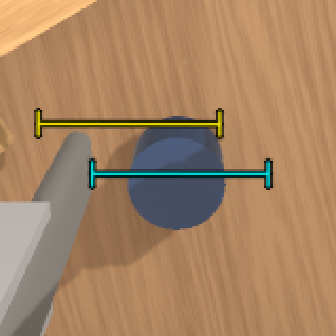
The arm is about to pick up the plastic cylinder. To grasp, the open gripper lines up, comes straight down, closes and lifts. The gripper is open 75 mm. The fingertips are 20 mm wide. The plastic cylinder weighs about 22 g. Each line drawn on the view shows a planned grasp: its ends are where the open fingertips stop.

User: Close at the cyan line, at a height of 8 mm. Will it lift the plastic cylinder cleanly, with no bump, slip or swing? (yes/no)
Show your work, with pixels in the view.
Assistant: Open fingertips: [92, 173] and [268, 174]
Way in: clear.
The fingers overlap it by 13 mm from their tips.
Width at the pads: 38 mm
Once gripped, the pads press on it head-on.
Weight: about 22 g
Center of mass: [177, 171], 3 mm horizontally from the middle of where it's gripped
The pads can hold that.
Answer: yes
